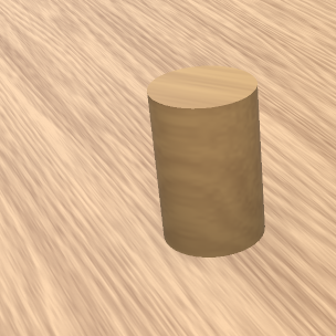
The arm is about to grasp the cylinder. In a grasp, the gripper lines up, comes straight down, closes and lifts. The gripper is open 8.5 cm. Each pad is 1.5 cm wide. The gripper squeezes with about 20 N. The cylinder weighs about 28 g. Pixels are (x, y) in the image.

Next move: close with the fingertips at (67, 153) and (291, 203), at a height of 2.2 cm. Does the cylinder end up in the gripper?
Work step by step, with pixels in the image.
Way in: clear.
The fingers overlap it by 3.0 cm from their tips.
Width at the pads: 3.3 cm
Once gripped, the pads press on it about 5° from head-on.
Weight: about 28 g
Center of mass: (208, 161), 0.8 cm horizontally from the middle of where it's gripped
The pads can hold that.
Answer: Yes
